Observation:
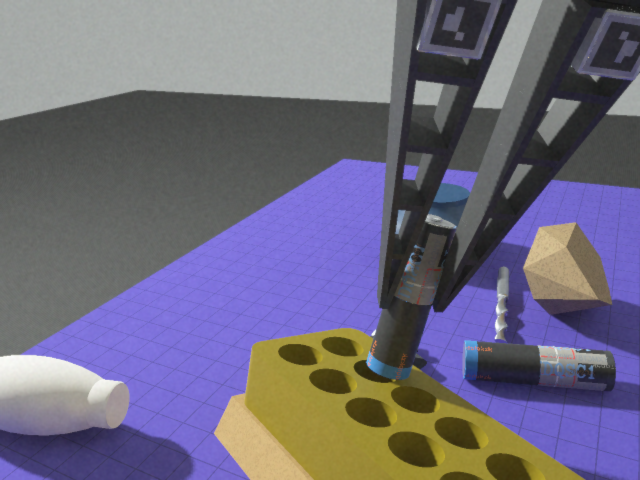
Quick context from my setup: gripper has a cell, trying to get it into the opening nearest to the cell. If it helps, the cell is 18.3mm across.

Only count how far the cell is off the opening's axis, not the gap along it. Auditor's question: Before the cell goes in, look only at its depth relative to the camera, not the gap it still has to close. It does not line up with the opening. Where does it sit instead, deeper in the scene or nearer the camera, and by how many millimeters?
Deeper in the scene, 2.6 mm

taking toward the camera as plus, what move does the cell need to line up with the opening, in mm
+2.6 mm

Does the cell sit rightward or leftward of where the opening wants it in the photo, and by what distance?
Rightward, 4.4 mm

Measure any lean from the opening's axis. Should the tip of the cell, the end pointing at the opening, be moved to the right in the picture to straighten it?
Yes

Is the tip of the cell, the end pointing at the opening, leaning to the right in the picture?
No

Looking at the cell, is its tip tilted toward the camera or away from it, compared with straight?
toward
